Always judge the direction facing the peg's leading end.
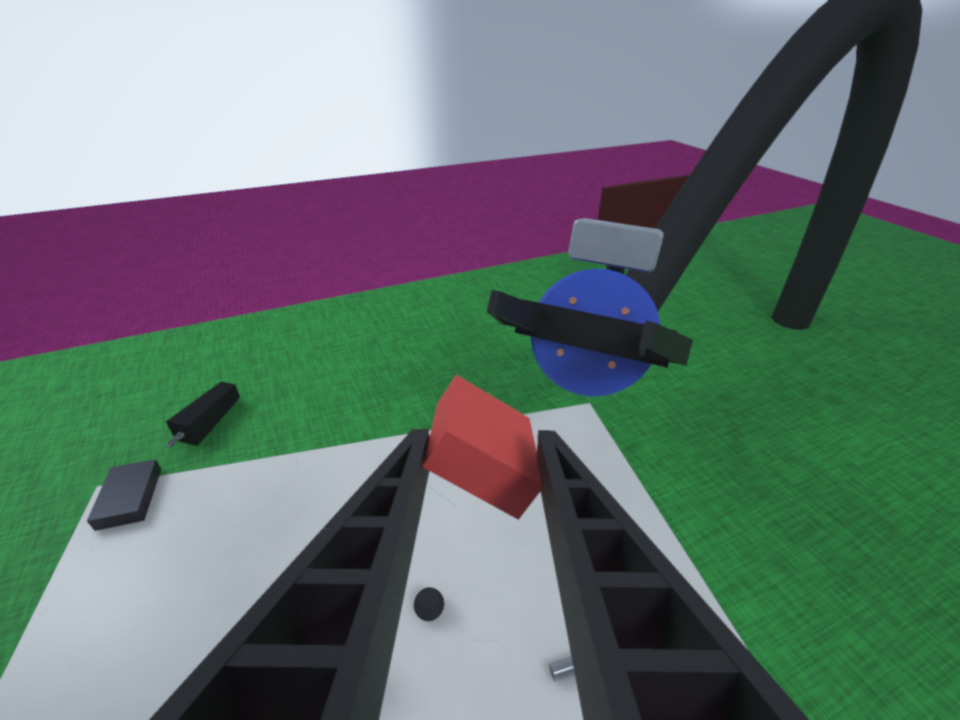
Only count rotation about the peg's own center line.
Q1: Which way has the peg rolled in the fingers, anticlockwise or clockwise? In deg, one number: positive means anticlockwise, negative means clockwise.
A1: 31.8
